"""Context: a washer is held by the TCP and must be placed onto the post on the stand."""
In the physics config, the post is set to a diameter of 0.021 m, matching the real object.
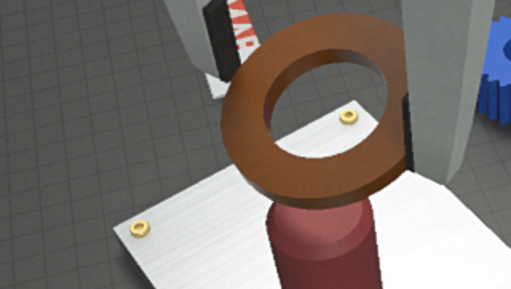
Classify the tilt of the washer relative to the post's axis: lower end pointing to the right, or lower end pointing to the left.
right
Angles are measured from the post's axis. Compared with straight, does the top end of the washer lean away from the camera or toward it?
toward
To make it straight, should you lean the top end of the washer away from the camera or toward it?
away
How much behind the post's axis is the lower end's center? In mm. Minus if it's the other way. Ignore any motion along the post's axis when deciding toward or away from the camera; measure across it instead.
9.0
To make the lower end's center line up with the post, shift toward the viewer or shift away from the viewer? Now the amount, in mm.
toward, 9.0 mm
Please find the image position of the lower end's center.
x=331, y=115
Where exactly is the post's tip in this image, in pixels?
x=318, y=210
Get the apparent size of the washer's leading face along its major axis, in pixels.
215 px
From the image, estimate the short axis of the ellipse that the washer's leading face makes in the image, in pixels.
173 px
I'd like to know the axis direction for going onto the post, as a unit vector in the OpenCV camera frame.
[0.08, 0.64, 0.77]
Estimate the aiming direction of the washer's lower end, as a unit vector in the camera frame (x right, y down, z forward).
[0.23, 0.44, 0.87]
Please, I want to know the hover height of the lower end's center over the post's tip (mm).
15.5 mm
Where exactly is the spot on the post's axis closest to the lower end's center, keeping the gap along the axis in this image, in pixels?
x=307, y=154
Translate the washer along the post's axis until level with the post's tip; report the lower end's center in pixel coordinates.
x=340, y=172
